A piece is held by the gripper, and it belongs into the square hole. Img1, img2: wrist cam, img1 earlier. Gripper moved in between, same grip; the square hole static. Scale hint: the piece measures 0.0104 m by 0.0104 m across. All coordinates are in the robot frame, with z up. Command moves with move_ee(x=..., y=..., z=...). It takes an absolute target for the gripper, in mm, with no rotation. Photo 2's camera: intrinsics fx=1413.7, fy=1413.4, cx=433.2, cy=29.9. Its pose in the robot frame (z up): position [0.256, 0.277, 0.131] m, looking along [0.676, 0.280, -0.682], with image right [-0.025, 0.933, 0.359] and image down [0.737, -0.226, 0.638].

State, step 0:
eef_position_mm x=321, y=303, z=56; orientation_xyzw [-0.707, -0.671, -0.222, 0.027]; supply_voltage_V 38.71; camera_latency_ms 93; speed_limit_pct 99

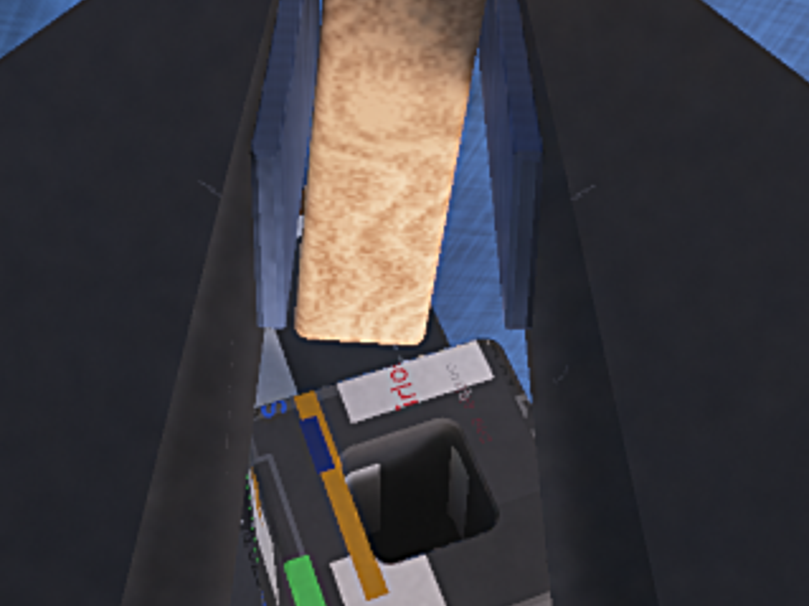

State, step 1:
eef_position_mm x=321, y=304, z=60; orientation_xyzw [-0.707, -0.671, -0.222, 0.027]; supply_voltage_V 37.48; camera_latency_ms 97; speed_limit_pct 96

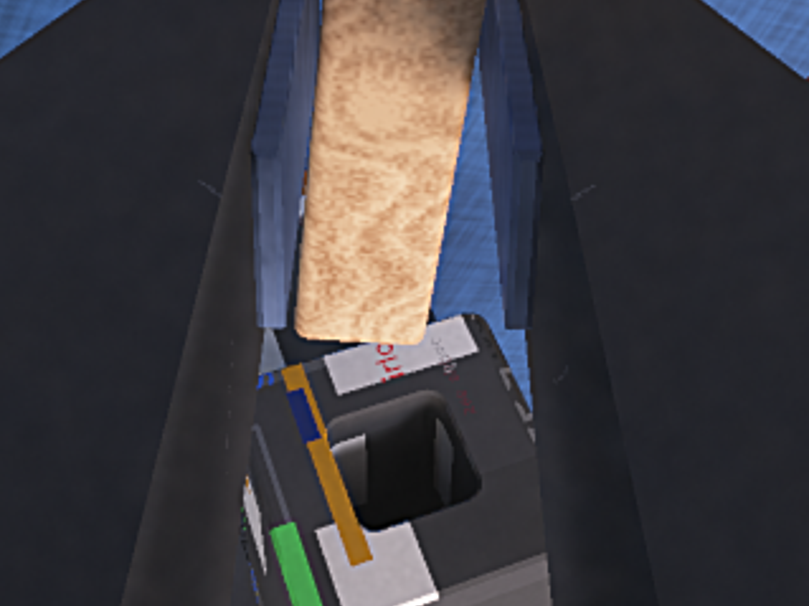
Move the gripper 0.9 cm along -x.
move_ee(x=312, y=304, z=60)
